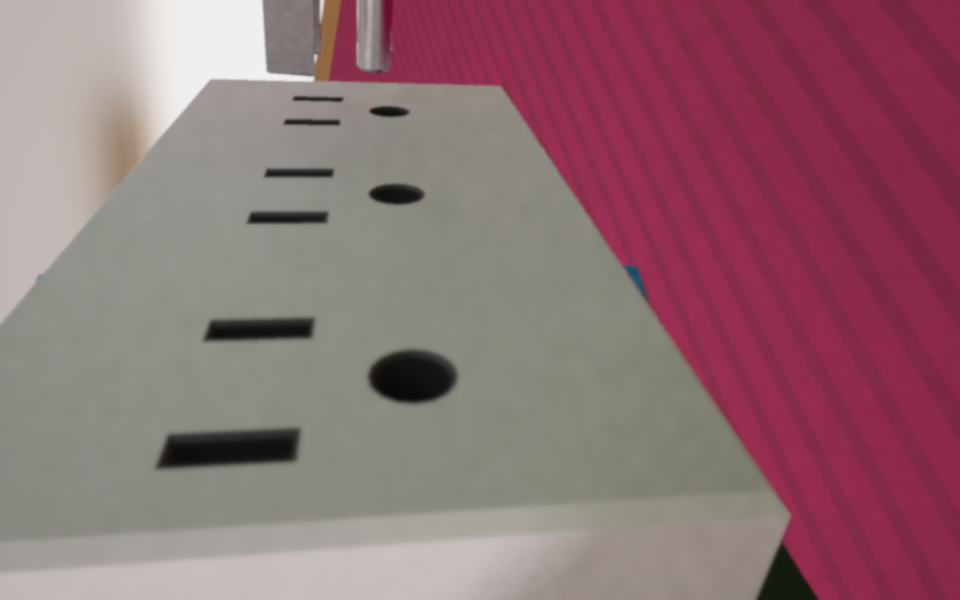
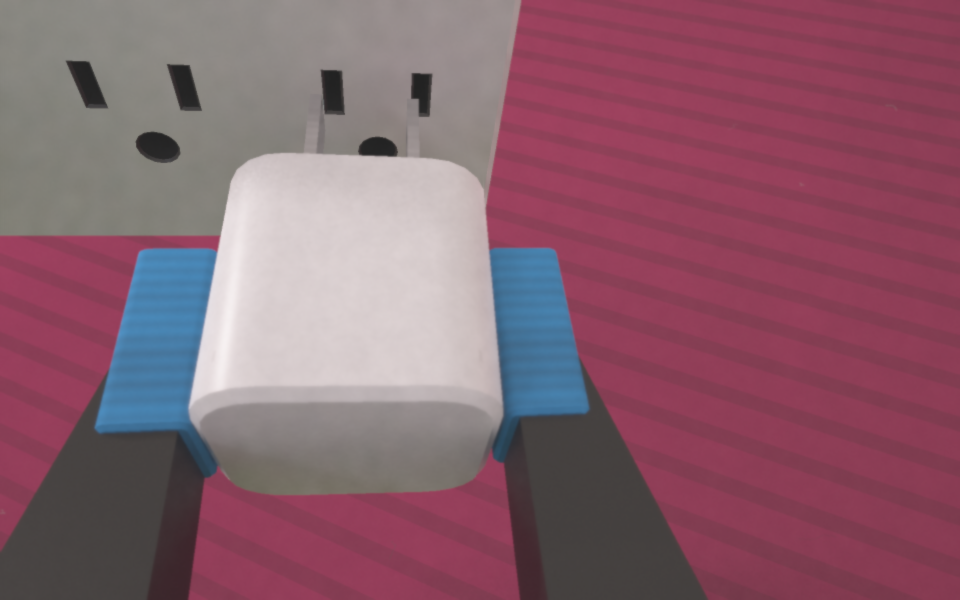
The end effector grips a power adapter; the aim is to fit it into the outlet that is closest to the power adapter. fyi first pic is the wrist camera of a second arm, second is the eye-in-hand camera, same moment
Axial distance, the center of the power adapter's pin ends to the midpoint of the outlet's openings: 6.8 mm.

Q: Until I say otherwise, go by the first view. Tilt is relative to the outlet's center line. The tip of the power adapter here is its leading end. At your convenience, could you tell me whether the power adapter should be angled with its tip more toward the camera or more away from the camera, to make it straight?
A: Toward
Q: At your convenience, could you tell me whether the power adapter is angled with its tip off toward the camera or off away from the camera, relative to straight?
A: Away
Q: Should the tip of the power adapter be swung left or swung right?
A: It should be swung right.
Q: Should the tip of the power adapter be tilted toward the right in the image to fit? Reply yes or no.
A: yes
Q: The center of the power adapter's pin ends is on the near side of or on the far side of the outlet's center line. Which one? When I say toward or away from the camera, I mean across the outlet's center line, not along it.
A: Near side
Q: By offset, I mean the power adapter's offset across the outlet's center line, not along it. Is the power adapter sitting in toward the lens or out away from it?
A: in
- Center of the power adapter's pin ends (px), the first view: (332, 66)
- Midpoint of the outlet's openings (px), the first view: (350, 110)
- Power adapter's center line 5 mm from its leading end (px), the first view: (332, 29)
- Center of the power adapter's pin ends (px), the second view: (366, 140)
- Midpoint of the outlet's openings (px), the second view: (377, 122)
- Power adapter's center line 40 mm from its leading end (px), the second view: (356, 395)
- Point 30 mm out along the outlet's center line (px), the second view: (380, 278)
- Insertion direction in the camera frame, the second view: [-0.10, -0.81, 0.58]
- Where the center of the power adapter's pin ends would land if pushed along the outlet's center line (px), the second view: (366, 110)
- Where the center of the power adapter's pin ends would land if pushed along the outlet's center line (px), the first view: (334, 113)
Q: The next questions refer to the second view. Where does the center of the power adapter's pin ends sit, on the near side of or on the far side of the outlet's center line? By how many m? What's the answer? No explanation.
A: Near side, 0.0022 m
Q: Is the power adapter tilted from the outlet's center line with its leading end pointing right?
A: Yes
